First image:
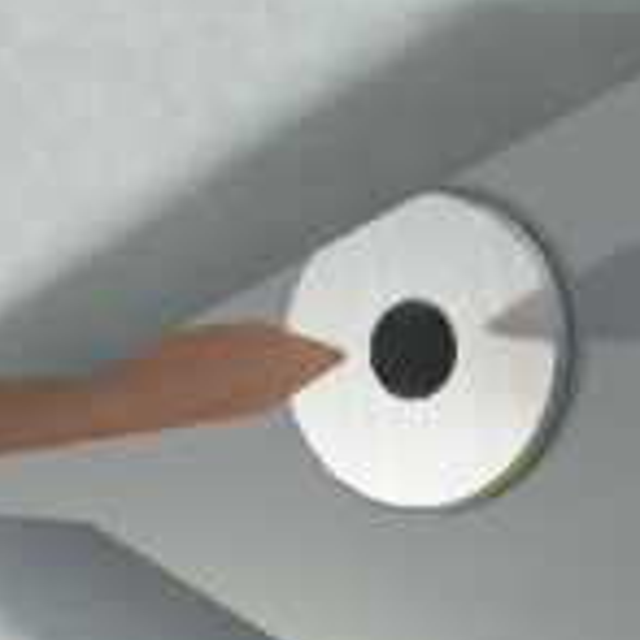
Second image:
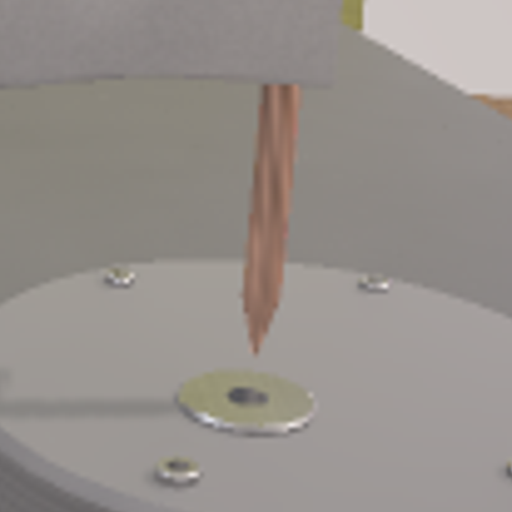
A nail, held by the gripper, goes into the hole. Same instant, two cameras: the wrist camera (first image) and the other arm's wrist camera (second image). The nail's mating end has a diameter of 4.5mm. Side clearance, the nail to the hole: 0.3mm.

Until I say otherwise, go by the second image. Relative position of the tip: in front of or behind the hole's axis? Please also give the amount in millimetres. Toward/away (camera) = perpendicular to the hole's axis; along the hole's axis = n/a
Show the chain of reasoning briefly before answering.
The second image: tip at (255, 353), hole at (247, 396)
The first image: tip at (341, 355), hole at (412, 350)
Let g be the gap along the axis, d the offset away from the second image's camera, and s the offset to the right in the second image
s ≈ 0.3 mm
In the second image it looks 5.1 mm out along the axis: 0.91 g + 0.41 d = 5.1
In the first image it looks 0.4 mm across the axis (down is positive): 1.0 d - 0.05 s = 0.4
Solving: g = 5.4 mm, d = 0.4 mm
Answer: 0.4 mm behind
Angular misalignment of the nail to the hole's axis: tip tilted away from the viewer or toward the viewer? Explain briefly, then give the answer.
If it were straight, the nail would be seen about 68° from end-on
It's seen about 74° from end-on
Its tail end leans 74 - 68 = 6° away from the viewer, so its tip points toward the viewer
Answer: Toward
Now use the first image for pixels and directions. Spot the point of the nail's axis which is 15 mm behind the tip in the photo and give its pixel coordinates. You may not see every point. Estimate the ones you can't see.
(133, 384)
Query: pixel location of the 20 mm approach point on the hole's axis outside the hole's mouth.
(146, 338)
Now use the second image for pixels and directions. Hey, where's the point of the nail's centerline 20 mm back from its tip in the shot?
(272, 183)
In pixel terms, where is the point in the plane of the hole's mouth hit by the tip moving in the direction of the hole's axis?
(250, 395)
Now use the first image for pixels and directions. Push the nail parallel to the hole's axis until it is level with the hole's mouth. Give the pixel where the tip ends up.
(407, 357)
